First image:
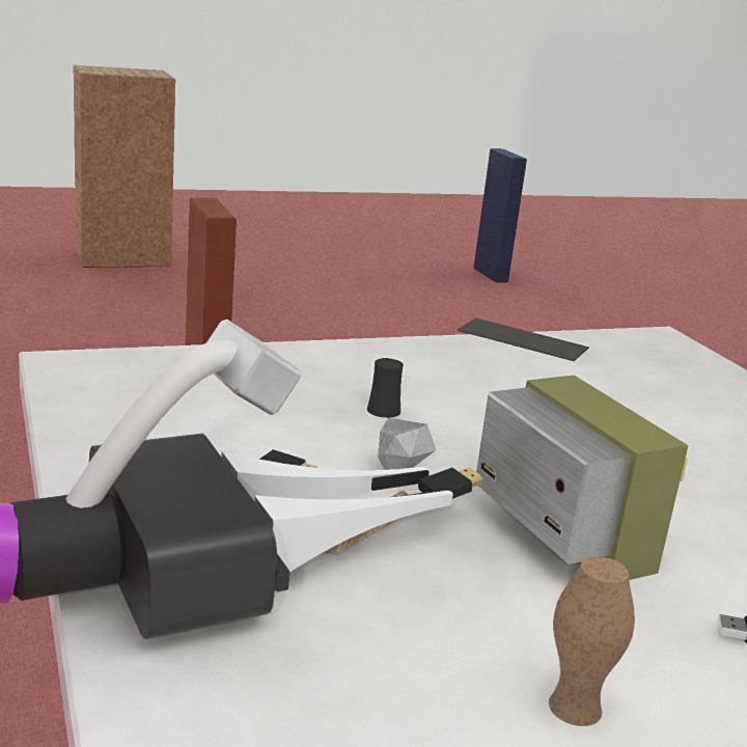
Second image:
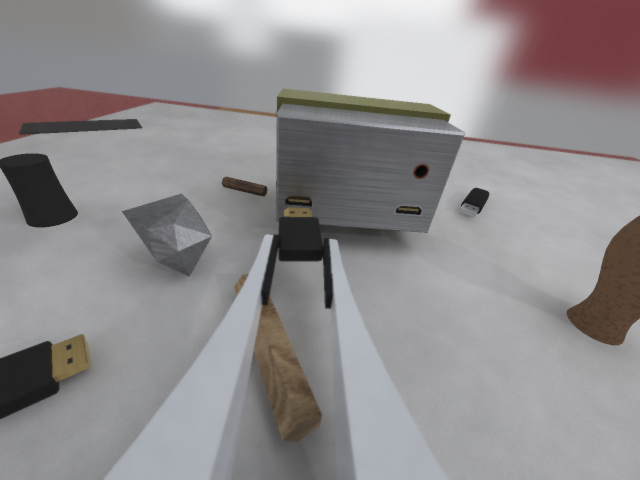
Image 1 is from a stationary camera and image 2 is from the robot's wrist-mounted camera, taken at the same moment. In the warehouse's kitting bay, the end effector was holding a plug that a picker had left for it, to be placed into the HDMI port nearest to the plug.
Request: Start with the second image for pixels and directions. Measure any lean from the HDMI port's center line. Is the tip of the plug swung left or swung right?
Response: It's swung left.

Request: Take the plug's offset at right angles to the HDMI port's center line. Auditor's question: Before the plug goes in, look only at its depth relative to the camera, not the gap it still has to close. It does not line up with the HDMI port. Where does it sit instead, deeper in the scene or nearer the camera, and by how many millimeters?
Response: Deeper in the scene, 1.1 mm

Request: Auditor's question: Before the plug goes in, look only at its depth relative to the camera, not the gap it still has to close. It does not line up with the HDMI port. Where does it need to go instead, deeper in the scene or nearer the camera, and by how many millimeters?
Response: Nearer the camera, 1.1 mm

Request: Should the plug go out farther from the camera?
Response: No

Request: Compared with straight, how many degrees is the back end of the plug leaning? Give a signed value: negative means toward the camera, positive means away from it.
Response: +8°

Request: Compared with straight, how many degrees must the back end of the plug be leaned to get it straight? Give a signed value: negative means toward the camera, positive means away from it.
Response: -8°
